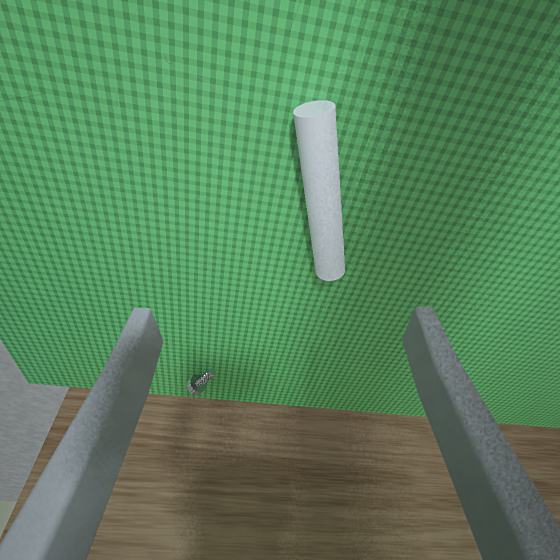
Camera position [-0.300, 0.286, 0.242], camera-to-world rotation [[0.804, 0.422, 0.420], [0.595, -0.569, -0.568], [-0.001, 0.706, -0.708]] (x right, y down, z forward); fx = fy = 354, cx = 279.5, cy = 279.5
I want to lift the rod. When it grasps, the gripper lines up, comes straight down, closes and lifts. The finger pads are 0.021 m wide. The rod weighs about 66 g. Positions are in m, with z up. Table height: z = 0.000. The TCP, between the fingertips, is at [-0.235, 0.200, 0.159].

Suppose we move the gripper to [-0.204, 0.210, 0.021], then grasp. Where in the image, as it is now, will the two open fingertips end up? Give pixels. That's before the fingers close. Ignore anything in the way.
[256, 174] and [397, 173]

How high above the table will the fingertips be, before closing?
0.021 m

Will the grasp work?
No.

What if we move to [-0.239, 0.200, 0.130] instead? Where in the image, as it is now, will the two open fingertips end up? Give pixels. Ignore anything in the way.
[166, 269] and [385, 268]

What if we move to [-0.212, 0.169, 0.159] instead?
[177, 380] and [386, 379]

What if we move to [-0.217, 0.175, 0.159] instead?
[173, 369] and [388, 368]

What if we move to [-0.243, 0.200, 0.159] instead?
[137, 318] and [393, 317]

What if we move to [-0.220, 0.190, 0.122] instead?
[196, 288] and [390, 287]

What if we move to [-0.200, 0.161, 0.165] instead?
[191, 403] and [393, 403]

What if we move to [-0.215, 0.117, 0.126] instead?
[147, 363] and [304, 363]

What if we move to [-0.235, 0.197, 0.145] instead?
[162, 303] and [392, 302]
